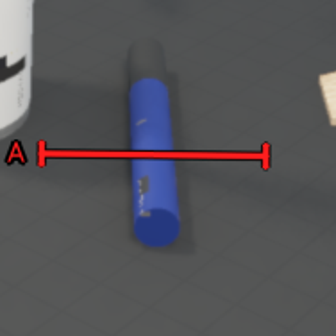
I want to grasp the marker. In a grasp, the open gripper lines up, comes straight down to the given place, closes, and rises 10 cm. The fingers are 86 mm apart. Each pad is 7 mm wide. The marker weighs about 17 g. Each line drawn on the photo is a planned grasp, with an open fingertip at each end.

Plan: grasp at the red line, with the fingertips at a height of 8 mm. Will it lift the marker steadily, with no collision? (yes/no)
yes
